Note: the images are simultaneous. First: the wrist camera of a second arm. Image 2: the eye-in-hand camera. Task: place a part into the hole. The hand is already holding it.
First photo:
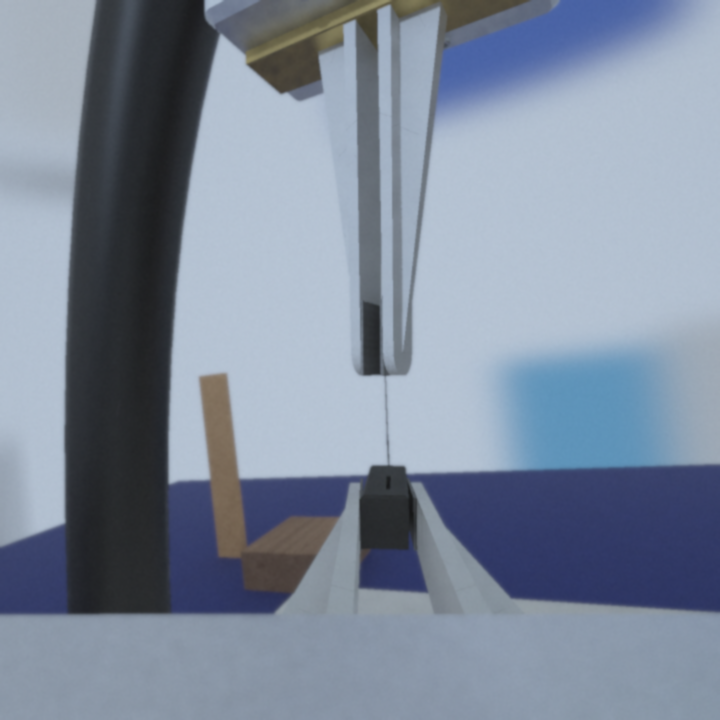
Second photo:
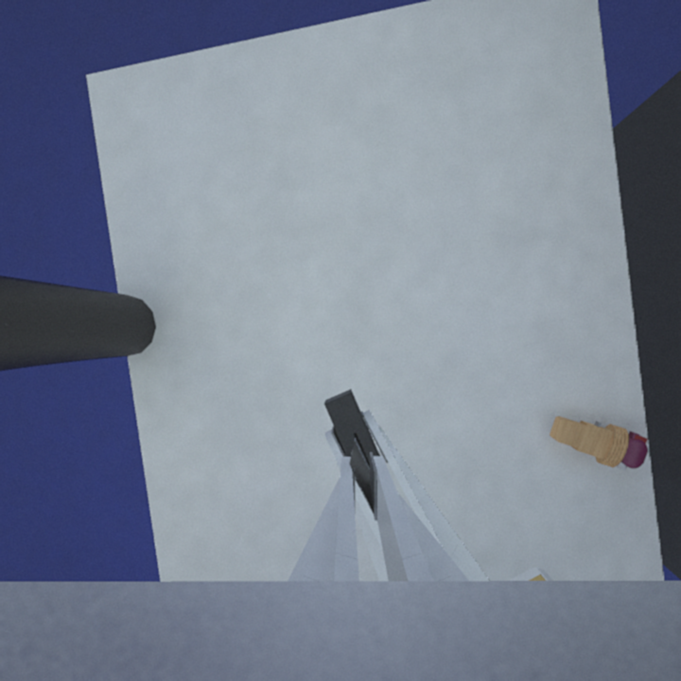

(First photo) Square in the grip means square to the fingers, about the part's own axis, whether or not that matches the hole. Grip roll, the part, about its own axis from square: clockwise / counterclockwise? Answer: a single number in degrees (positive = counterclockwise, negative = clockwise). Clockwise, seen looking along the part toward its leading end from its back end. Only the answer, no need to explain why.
25.5
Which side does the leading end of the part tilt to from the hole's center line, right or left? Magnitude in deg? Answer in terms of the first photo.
1.6° right
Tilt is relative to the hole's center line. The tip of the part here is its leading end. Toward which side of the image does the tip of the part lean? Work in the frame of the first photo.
Right
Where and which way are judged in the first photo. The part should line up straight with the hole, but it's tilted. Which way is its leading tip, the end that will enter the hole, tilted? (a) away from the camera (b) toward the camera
b
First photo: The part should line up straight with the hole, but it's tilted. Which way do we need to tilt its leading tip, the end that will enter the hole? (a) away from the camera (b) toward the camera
a
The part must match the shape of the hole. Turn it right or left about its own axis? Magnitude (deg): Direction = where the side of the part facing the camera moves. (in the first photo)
2.4° left
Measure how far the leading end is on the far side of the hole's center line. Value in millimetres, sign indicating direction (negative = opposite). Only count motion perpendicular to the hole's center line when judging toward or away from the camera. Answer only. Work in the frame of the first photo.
0
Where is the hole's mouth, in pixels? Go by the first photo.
(388, 481)
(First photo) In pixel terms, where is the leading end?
(388, 462)
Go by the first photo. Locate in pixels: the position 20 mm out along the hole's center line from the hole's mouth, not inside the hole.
(387, 424)
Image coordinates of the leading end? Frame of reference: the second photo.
(363, 454)
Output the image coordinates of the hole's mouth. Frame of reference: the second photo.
(362, 451)
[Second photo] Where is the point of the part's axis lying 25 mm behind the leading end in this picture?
(362, 466)
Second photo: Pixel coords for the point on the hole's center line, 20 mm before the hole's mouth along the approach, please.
(364, 462)
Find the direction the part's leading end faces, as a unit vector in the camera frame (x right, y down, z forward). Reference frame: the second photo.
[0.07, 0.07, 1.00]
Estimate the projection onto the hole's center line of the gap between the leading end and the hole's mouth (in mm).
7
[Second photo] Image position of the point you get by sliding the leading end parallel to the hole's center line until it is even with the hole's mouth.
(362, 451)
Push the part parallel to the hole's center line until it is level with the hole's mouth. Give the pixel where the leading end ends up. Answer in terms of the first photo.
(388, 481)
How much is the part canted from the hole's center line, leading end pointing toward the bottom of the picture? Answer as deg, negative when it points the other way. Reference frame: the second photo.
3.1
